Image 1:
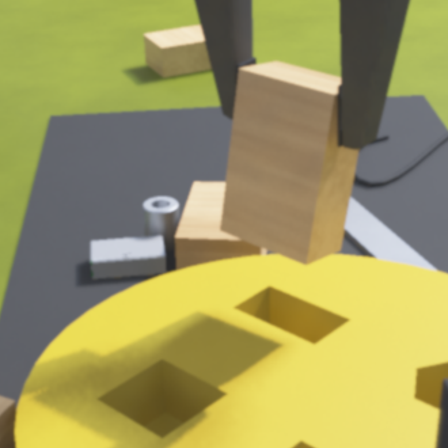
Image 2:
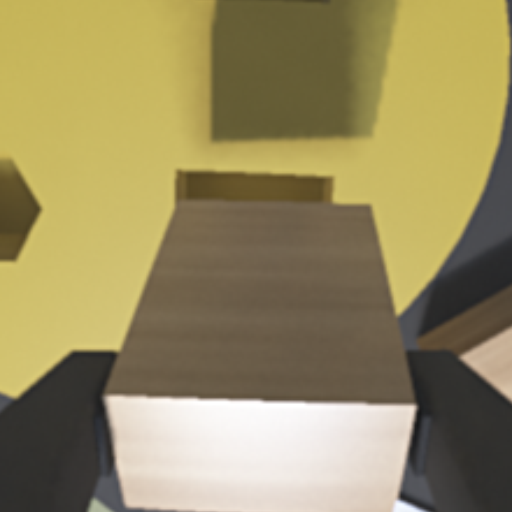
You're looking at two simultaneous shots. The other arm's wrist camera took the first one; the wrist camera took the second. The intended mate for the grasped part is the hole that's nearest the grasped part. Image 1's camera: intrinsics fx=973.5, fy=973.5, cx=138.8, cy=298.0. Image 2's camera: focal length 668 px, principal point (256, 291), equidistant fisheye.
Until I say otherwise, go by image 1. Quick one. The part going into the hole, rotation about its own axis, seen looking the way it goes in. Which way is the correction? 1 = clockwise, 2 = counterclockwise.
1
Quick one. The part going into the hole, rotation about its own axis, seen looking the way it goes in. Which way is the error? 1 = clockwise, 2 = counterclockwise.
2
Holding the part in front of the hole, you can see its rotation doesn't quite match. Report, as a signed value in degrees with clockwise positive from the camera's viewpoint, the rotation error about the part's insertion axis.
-2 degrees
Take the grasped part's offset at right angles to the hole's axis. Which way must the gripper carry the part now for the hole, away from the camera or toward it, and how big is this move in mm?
Toward the camera, 1 mm.
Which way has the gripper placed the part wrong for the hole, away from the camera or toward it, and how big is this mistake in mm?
Away from the camera, 1 mm.
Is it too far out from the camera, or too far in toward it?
Too far out from the camera, 1 mm.
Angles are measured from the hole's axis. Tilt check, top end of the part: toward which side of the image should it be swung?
Left
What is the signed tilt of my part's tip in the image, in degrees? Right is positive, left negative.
-7°
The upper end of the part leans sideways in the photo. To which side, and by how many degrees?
Right, 7°
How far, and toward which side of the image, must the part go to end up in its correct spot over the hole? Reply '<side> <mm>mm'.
right 4mm
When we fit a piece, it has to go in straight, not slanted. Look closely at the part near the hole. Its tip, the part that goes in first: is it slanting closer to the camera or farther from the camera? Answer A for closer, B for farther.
A
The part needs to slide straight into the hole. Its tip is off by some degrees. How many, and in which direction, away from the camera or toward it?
6 degrees, toward the camera.
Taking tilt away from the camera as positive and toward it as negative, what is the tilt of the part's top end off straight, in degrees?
+6°
